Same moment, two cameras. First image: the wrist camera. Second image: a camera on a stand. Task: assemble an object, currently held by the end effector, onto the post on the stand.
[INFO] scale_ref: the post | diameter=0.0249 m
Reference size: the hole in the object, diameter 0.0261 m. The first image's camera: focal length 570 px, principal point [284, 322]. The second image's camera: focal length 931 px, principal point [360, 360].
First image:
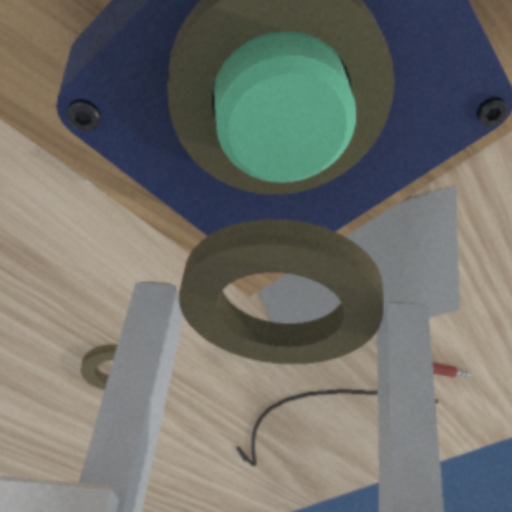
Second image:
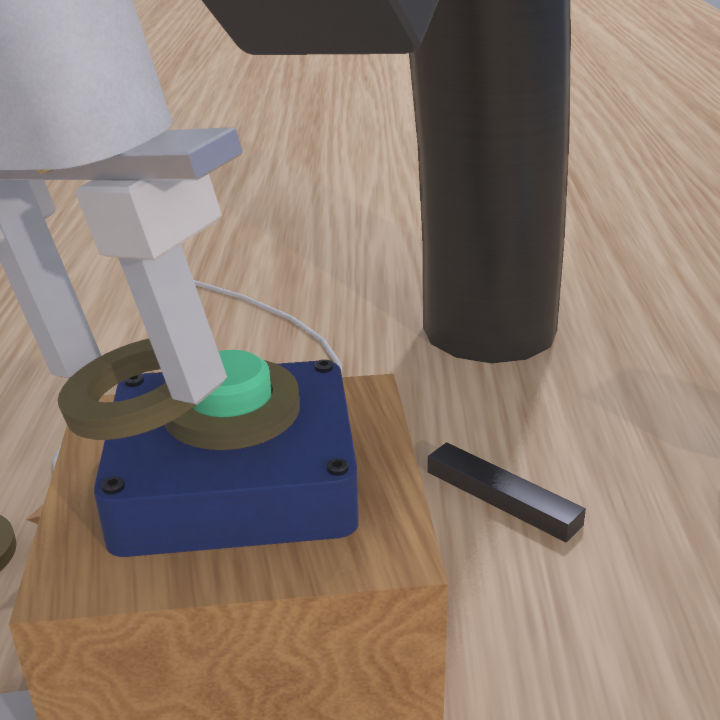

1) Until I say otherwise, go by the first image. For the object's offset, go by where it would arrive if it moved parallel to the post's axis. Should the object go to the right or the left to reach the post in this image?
The right

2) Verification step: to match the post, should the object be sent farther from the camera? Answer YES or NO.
NO

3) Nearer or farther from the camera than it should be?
farther

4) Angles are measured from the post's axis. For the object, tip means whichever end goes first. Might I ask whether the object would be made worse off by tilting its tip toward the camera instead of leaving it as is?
Yes

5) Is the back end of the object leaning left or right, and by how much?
Left, 11°
